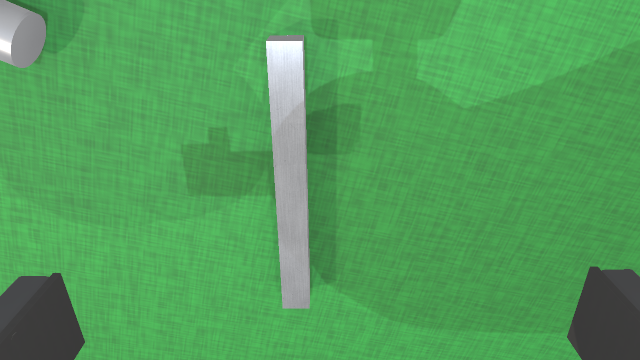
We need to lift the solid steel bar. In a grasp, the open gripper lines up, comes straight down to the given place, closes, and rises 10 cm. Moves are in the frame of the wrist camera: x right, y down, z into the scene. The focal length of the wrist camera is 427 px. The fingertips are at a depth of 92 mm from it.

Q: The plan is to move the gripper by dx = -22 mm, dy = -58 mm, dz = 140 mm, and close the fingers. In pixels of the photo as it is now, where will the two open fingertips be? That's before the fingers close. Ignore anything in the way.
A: (180, 124) and (380, 121)

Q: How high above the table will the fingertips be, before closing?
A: 4 mm

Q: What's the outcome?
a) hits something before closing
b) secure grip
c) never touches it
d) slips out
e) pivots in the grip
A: b
